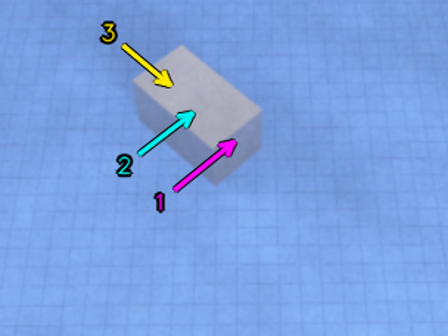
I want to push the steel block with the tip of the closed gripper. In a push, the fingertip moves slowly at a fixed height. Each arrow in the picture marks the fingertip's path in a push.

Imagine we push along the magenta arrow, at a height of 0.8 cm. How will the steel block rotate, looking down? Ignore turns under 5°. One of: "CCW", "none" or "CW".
CCW
